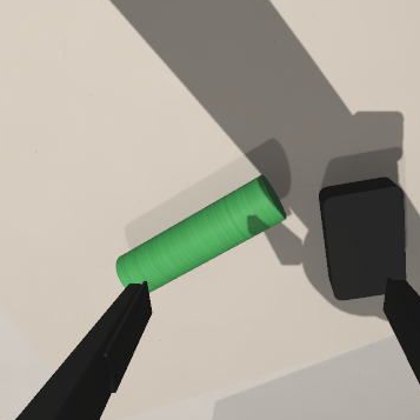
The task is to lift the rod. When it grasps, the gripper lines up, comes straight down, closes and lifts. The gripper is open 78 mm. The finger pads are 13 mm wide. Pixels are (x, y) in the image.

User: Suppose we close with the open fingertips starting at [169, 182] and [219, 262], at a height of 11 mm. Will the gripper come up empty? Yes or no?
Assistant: No
